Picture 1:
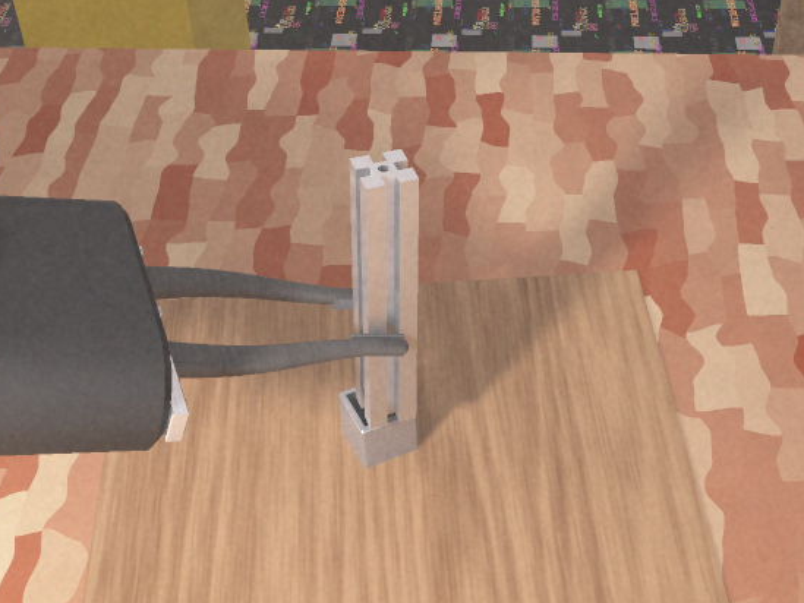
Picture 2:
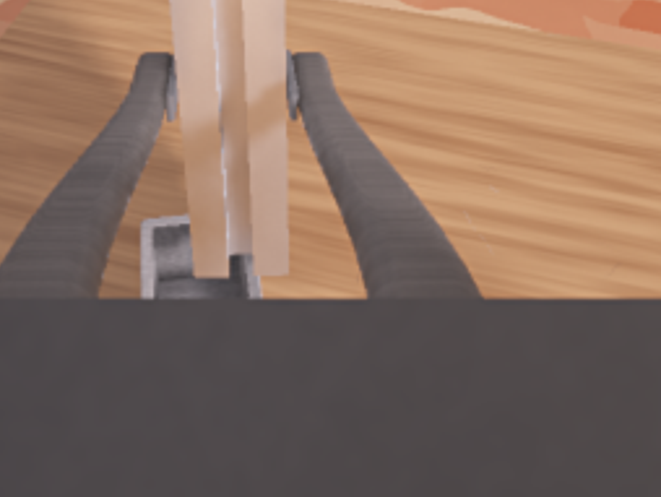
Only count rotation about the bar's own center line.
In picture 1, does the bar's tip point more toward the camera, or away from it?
Away
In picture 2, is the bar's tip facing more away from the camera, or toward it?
Away
